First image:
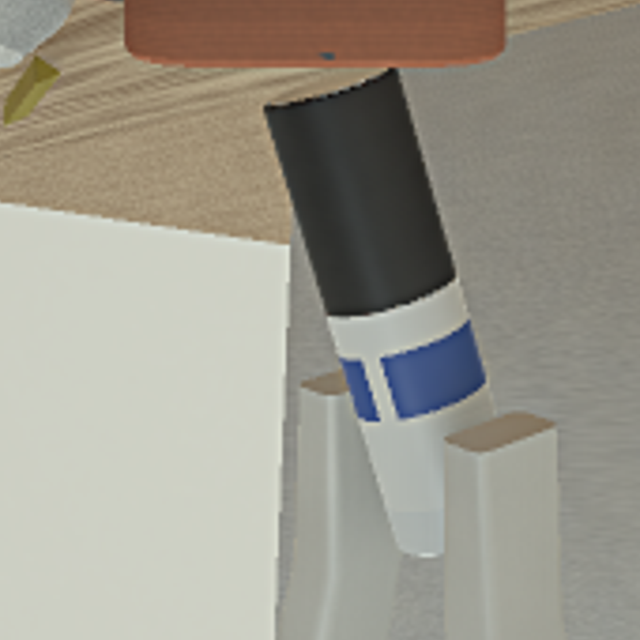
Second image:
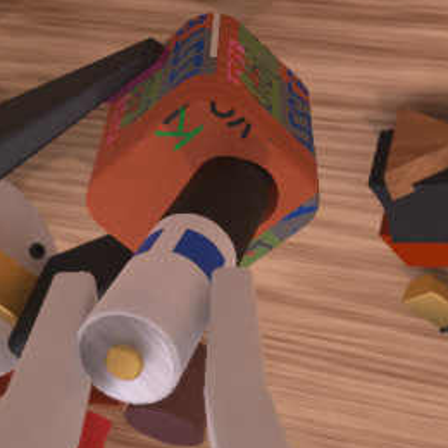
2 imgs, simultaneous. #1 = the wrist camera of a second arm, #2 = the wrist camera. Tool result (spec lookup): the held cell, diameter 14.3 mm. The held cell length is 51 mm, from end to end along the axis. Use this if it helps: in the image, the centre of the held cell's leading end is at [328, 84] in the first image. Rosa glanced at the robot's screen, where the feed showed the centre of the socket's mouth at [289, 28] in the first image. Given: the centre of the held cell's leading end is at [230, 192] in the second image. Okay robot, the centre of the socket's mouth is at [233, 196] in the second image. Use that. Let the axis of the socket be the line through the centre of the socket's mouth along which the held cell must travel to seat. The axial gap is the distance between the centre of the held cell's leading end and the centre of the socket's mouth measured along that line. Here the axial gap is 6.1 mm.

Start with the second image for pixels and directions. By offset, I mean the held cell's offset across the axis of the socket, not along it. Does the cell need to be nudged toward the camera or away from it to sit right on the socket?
Away from it
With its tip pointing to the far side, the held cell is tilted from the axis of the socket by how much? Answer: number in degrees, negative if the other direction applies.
10
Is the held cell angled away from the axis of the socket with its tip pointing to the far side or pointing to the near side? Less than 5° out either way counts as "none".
far side
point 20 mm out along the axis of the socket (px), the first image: [289, 226]
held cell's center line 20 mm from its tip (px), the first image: [383, 269]
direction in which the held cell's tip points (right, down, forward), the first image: [-0.29, -0.92, -0.26]
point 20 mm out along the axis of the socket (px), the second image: [230, 267]
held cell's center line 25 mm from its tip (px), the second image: [186, 262]
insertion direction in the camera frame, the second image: [0.01, -0.55, 0.83]
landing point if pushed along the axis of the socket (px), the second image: [231, 172]
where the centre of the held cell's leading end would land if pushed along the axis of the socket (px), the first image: [328, 23]
